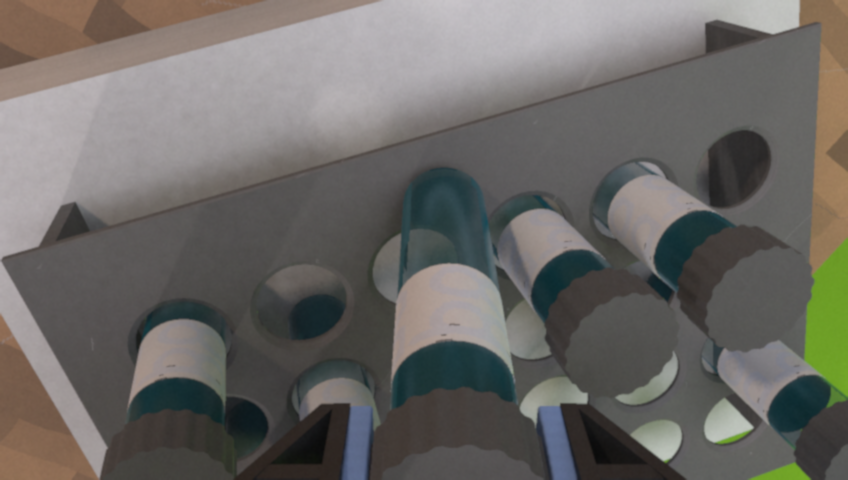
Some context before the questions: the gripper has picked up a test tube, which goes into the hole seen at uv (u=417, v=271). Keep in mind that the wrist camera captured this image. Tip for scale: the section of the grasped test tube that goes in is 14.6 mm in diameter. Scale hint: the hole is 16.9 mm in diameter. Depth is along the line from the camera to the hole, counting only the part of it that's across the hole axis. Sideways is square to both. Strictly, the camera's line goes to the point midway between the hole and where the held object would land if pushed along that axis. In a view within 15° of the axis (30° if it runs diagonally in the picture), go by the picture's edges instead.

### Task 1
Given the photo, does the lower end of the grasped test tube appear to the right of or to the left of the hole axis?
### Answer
right

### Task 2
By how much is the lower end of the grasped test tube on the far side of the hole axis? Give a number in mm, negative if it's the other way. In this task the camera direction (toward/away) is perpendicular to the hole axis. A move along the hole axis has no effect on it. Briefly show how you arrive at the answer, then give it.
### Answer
Tip at (443, 202), hole at (417, 271)
Gap along the axis ≈ 1.7 mm
Pushed straight in, it lands at (441, 199)
Its miss has a component of 50.9 px nearer to the camera
Scale that way ≈ 4.7 px/mm
Offset = 50.9 / 4.7 = 10.8 mm
So: -10.8

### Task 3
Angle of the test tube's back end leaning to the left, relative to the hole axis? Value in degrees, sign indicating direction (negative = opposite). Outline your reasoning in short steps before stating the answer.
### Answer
Tip at (443, 202)
50 mm back along its center line: (452, 383)
If it were straight, that would be at (551, 359)
The difference has a component of 97.4 px to the left
At about 8.34 px/mm, that's 97.4 / 8.34 = 11.7 mm
Its back end leans asin(11.7 / 50) = 14° that way, so its tip points to the right
So: 14
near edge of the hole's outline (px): (397, 237)
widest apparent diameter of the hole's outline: 89 px
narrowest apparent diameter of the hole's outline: 76 px
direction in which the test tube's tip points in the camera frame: [0.00, -0.48, 0.88]
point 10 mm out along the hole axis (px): (430, 297)
